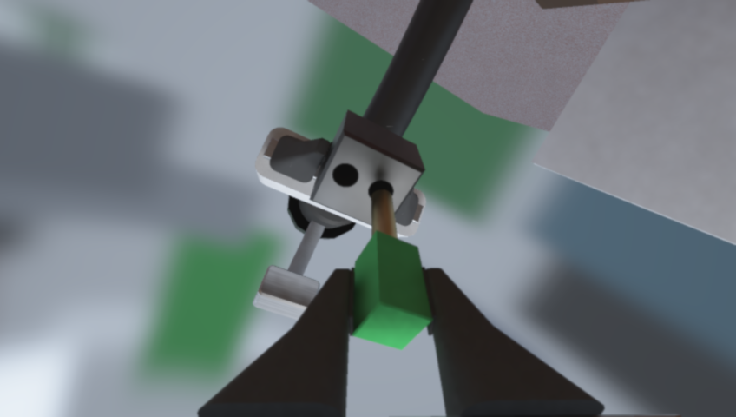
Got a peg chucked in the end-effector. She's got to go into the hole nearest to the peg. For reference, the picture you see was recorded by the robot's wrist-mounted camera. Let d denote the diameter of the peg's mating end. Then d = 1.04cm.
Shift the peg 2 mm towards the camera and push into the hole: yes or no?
No. That move goes the wrong way. Swing the peg's back end 2° towards the camera, pivoting on its leading end. Shift the peg 2 mm away from the camera. Then guide it straight in.
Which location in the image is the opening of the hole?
(380, 191)
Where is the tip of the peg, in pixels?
(381, 197)
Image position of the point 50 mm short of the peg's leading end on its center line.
(387, 275)
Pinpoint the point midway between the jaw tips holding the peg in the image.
(387, 276)
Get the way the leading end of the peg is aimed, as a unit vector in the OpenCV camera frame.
[-0.01, -0.56, 0.83]
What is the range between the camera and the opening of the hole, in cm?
15.6 cm
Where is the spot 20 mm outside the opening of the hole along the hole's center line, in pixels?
(382, 213)
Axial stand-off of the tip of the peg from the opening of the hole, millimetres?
9 mm
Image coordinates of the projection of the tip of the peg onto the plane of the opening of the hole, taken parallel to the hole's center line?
(380, 188)
